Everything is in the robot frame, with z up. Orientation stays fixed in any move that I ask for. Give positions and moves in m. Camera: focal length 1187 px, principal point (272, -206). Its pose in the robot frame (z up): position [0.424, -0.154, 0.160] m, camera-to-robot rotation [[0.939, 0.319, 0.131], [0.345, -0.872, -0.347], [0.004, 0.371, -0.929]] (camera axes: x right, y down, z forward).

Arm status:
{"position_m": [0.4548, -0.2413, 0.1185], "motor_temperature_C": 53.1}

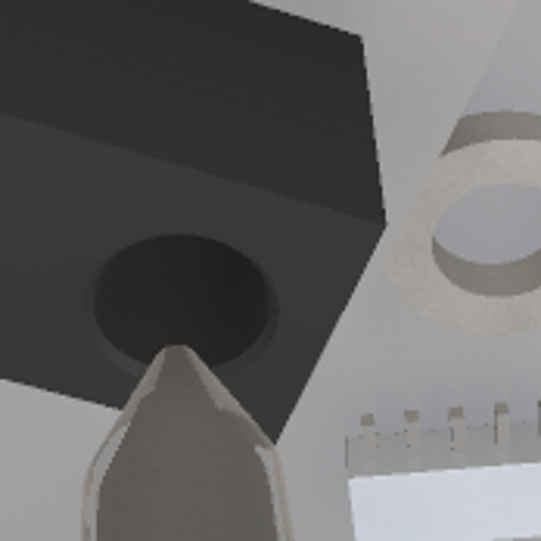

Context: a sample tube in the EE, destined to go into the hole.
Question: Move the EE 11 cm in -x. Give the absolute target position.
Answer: [0.3448, -0.2413, 0.1185]
